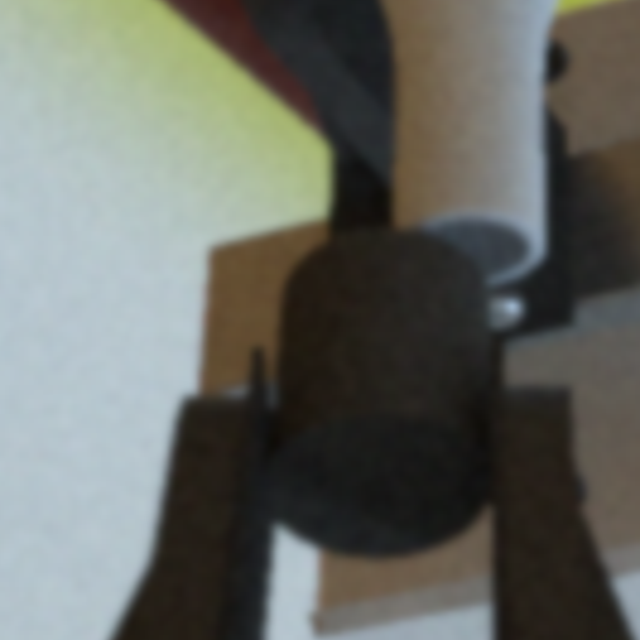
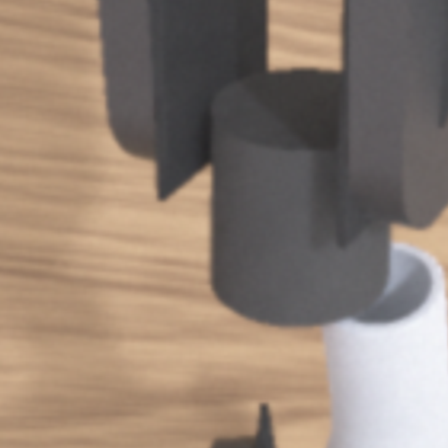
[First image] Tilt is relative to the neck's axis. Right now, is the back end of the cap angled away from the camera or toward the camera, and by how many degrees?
Toward the camera, 14 degrees
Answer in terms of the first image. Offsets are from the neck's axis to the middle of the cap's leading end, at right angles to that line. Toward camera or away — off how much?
3 mm away from the camera.
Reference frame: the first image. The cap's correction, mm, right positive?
5 mm
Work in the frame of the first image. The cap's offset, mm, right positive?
-5 mm
